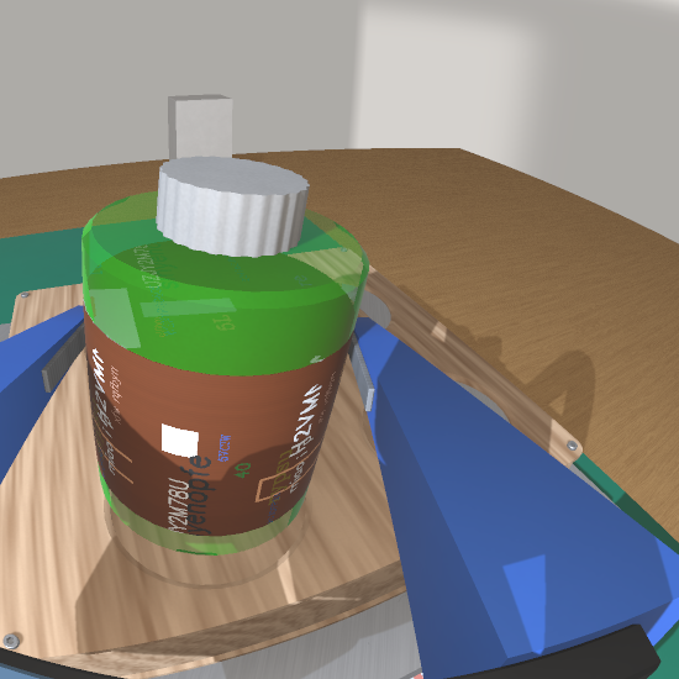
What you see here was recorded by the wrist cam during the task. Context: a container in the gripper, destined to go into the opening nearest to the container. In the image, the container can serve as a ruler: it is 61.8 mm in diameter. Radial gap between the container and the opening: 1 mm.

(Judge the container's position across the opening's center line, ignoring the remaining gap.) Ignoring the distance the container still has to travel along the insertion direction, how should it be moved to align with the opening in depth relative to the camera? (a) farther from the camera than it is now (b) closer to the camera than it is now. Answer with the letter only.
a
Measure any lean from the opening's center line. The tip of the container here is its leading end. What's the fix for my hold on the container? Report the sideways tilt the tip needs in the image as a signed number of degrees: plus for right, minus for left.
7°
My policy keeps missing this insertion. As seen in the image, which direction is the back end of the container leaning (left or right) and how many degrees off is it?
Right, 7 degrees
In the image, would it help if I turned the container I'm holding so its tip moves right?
Yes
